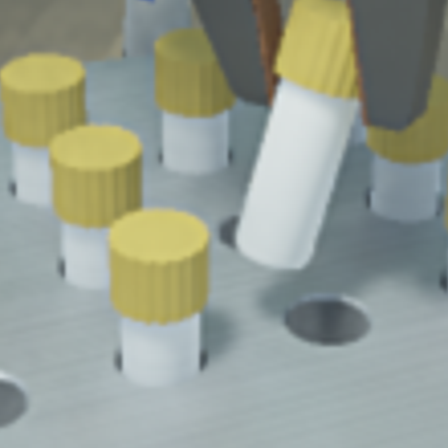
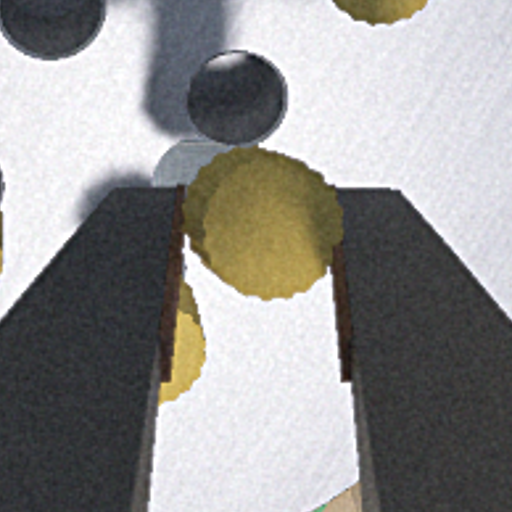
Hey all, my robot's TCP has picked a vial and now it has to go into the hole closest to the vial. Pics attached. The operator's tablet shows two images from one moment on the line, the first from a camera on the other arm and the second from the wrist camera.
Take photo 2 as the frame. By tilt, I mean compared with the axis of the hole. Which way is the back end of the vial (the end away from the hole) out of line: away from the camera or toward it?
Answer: Toward it

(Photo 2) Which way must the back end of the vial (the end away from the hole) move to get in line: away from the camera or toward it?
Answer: Away from the camera

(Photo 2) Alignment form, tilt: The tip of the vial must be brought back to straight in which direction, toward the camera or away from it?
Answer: The tip must be brought back 15° toward the camera.

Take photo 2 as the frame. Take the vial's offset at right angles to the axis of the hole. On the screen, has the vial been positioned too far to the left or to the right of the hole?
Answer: It has been positioned too far to the left.

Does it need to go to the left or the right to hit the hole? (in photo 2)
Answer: right

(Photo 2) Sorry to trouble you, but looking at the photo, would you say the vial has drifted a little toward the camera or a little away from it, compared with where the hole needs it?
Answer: away

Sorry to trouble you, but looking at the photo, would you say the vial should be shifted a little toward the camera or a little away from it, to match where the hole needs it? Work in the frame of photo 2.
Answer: toward

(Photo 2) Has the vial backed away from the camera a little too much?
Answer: Yes

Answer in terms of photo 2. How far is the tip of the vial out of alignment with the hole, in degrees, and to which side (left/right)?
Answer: 10 degrees, left

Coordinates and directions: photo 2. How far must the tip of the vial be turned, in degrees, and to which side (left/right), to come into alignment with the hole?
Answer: 10 degrees, right
